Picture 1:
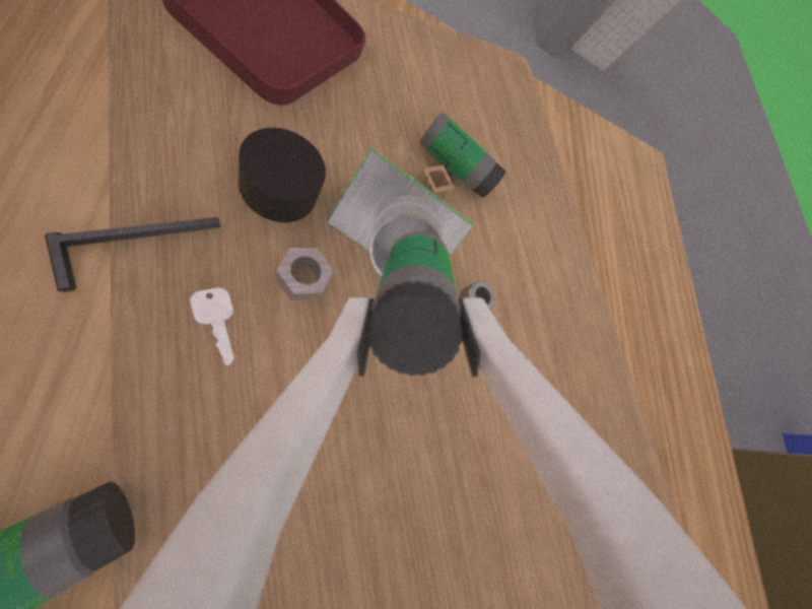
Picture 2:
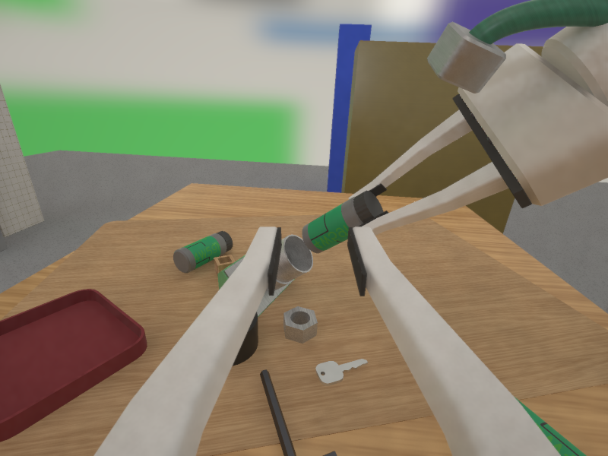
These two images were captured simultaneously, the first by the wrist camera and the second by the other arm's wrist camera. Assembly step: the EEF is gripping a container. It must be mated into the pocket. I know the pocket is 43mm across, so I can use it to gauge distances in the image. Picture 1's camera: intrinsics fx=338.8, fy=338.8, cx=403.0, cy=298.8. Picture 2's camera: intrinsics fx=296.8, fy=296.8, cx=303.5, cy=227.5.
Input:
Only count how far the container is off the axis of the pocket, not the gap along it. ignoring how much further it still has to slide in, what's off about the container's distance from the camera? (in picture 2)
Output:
it's too far
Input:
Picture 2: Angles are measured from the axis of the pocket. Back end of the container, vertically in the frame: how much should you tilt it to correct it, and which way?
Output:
2°, up
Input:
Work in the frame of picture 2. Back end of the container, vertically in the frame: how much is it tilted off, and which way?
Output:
2°, down
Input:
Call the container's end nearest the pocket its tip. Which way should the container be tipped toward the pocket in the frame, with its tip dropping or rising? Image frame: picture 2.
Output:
dropping
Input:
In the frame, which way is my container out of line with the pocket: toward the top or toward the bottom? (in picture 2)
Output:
top
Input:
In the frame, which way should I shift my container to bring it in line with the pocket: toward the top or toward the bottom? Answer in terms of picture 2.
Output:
bottom
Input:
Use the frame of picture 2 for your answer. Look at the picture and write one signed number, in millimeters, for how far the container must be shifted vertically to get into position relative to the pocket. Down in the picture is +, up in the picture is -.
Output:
+6 mm
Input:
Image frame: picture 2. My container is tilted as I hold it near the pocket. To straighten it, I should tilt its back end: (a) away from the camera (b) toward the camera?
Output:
a
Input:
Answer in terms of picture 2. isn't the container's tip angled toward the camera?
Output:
no
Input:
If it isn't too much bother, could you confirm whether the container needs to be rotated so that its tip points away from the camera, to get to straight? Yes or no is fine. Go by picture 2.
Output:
No
